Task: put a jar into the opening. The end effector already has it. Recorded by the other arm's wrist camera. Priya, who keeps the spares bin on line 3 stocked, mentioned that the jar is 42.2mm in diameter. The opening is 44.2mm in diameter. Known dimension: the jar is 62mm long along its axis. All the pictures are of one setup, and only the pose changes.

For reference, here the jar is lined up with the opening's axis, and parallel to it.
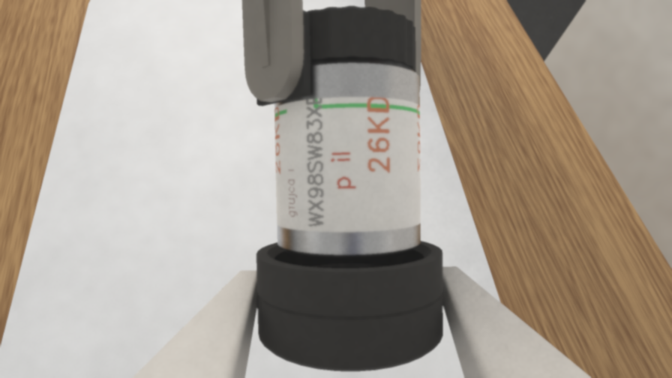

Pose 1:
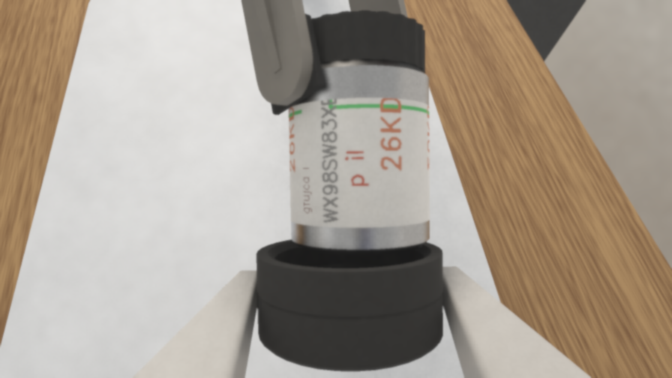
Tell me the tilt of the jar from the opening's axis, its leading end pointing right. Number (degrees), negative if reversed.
0.0
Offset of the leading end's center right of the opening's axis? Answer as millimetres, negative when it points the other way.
3.4
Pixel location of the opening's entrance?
[348, 249]
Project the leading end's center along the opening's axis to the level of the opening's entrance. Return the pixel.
[359, 246]
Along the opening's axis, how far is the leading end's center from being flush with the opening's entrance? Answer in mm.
1.2 mm

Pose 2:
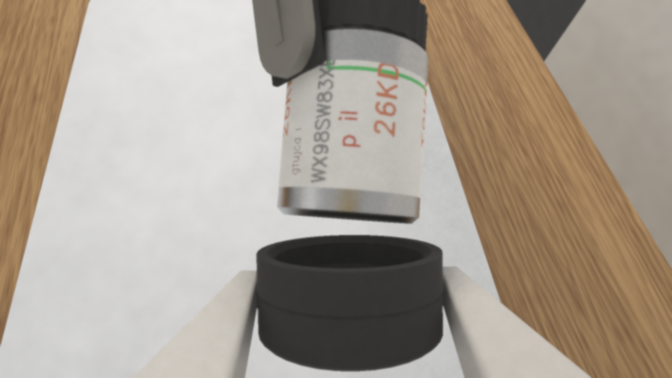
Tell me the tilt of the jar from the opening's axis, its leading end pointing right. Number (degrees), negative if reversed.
-5.0
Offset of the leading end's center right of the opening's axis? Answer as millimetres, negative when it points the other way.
-0.4
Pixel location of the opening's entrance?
[348, 249]
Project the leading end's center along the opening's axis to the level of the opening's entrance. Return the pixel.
[347, 248]
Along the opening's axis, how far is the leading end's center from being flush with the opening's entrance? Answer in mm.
8.9 mm
